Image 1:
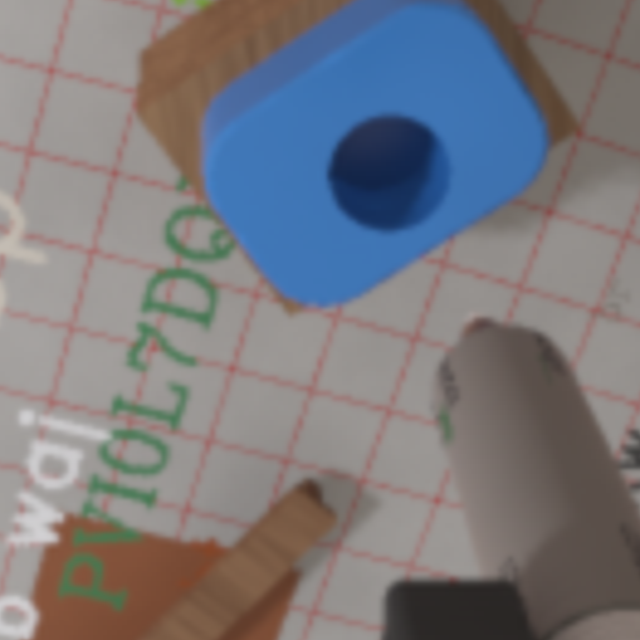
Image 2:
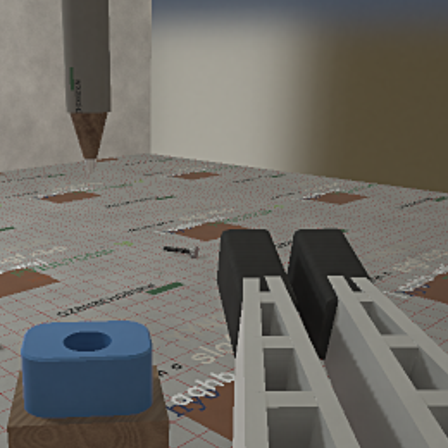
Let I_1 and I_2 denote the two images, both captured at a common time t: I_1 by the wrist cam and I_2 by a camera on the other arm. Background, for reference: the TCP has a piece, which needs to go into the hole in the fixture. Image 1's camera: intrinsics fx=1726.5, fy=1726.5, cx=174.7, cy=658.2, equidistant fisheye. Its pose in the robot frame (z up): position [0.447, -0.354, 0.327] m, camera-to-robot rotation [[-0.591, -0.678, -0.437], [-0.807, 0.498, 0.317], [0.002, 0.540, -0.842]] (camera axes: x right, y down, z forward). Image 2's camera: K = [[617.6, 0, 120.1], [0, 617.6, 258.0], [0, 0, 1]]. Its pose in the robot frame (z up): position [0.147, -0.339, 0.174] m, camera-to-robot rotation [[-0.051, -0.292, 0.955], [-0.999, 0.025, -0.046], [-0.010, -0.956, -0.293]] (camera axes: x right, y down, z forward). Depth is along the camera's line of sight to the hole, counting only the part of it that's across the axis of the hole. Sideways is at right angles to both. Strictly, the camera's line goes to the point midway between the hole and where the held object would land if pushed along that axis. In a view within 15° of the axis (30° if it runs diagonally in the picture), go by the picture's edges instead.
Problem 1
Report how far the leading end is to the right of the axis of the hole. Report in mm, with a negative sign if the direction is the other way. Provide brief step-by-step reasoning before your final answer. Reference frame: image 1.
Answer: Leading end at (474, 318), hole at (389, 173)
Gap along the axis ≈ 64.9 mm
Pushed straight in, it lands at (406, 164)
Its miss has a component of 19.1 px to the right
Scale that way ≈ 6.52 px/mm
Offset = 19.1 / 6.52 = 2.9 mm
Answer: 2.9
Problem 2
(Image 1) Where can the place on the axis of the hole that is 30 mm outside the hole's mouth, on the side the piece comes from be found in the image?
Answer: (415, 236)
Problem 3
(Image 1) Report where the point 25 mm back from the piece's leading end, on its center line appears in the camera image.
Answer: (508, 405)
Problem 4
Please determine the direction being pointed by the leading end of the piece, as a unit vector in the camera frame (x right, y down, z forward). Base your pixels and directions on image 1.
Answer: [0.01, -0.54, 0.84]
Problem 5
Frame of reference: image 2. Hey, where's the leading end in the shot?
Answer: (90, 173)
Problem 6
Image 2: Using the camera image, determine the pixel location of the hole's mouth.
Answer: (87, 341)
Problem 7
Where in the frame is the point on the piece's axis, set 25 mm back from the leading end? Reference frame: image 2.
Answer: (88, 101)
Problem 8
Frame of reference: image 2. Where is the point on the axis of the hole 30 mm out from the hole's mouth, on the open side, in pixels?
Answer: (85, 267)
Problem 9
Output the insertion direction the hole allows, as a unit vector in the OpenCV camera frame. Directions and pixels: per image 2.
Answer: [0.01, 0.96, 0.29]
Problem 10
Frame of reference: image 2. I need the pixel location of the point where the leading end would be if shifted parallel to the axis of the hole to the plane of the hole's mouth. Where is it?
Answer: (95, 341)
